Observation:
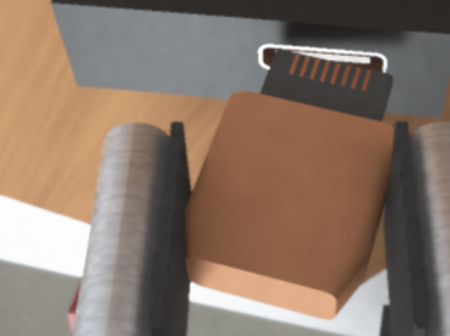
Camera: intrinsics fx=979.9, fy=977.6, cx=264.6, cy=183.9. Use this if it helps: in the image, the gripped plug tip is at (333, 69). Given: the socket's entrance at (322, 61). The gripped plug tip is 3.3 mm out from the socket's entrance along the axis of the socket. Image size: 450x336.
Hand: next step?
Swing the gripped plug's rear end 9.4° to the right, pivoting on its tip. Shift the gripped plug 1.7 mm to the left and 2.8 mm away from the viewer. Then push it straight in.
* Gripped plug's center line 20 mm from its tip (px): (293, 189)
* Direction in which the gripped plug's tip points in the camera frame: [0.29, -0.82, 0.49]
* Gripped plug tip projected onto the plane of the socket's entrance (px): (336, 50)
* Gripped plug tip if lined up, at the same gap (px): (319, 79)
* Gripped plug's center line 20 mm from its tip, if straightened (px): (319, 193)
